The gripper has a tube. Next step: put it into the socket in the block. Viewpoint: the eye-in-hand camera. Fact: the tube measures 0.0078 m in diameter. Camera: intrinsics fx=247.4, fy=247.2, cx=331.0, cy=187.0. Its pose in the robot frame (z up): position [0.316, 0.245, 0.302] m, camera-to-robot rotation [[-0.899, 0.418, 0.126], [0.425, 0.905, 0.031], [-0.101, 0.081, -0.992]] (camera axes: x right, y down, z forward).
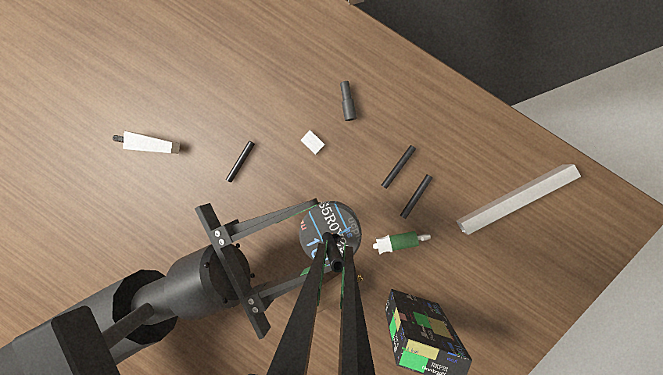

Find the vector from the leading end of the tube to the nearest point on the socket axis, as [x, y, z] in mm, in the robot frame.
[-5.0, 4.0, -0.3]
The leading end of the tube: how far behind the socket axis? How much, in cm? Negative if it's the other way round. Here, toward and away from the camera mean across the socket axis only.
0.0
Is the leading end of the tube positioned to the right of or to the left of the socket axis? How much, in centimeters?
Left, 0.6 cm
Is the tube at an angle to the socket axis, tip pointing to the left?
Yes
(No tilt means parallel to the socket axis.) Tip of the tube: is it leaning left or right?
Left.
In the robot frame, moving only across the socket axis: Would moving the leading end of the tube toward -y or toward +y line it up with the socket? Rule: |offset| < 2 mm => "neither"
+y
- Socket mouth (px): (335, 238)
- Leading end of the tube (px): (327, 237)
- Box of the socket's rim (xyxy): [330, 233, 340, 244]
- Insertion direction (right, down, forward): [0.04, -0.06, 1.00]
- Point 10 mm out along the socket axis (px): (335, 242)
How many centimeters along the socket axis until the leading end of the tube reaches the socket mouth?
Hard to tell from this far: about 0 to 1.2 cm. A closer look would help.
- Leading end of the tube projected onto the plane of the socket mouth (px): (327, 236)
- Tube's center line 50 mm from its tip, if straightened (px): (321, 260)
